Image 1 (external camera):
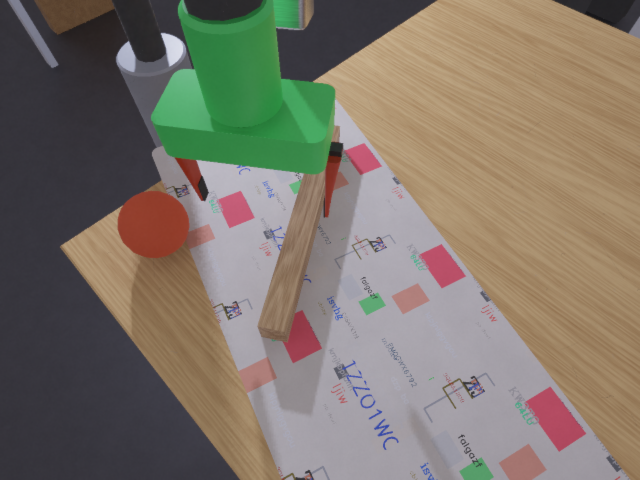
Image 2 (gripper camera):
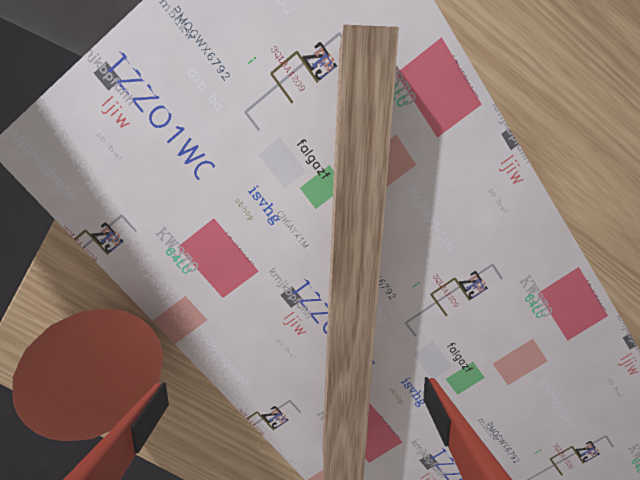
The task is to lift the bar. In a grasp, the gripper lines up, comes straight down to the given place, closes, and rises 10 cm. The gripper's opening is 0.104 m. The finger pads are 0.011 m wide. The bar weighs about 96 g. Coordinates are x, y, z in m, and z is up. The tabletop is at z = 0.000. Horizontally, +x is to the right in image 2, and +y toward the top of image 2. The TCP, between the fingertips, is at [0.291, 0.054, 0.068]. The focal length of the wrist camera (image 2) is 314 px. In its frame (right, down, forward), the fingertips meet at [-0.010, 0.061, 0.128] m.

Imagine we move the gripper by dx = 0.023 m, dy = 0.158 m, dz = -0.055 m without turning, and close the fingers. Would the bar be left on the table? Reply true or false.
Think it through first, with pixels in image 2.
Open fingertips: [236, 16] and [458, 13]
Their height above the table: 0.014 m
Way in: clear.
Between the pads: nothing. They close 0.004 m to the side of it.
Answer: true

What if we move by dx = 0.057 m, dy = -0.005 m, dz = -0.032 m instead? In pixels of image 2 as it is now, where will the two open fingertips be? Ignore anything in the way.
[309, 357] and [511, 353]

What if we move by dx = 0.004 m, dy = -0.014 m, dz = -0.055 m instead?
[221, 348] and [398, 345]

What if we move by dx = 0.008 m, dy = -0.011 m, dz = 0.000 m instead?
[190, 417] and [440, 412]

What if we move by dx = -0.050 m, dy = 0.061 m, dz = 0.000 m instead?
[9, 247] and [297, 242]
